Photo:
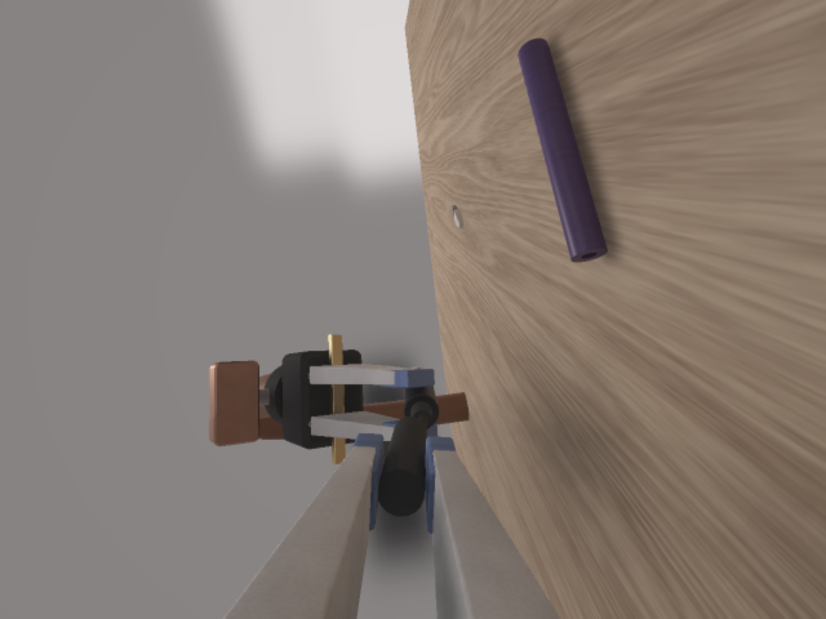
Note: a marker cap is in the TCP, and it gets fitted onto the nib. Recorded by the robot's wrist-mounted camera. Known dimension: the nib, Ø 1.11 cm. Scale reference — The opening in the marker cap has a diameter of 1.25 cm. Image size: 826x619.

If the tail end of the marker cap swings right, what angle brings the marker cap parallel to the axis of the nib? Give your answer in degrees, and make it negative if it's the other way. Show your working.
Leading end at (410, 432)
50 mm back along its center line: (402, 483)
If it were straight, that would be at (410, 481)
The difference has a component of 8.1 px left
At about 3.16 px/mm, that's 8.1 / 3.16 = 2.6 mm
Its tail end leans asin(2.6 / 50) = 3° that way, so its leading end points right
Answer: 3

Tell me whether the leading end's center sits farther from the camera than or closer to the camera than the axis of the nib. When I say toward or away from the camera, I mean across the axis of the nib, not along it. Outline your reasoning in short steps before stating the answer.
Leading end at (410, 432), nib at (422, 427)
Gap along the axis ≈ 12.3 mm
Pushed straight on, it lands at (410, 424)
Its miss has a component of 3.0 px closer to the camera
Scale that way ≈ 2.19 px/mm
Offset = 3.0 / 2.19 = 1.4 mm
Answer: closer

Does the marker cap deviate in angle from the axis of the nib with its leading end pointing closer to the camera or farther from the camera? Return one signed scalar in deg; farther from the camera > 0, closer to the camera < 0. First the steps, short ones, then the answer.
If it were straight, the marker cap would be seen about 17° from end-on
It's seen about 18° from end-on
Its tail end leans 18 - 17 = 1° farther from the camera, so its leading end points closer to the camera
Answer: -1

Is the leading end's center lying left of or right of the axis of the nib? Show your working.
Leading end at (410, 432), nib at (422, 427)
Gap along the axis ≈ 12.3 mm
Pushed straight on, it lands at (410, 424)
Its miss has a component of 12.2 px left
Scale that way ≈ 2.2 px/mm
Offset = 12.2 / 2.2 = 5.5 mm
Answer: left

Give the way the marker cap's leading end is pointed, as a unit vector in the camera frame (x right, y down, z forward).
[0.07, -0.03, 1.00]
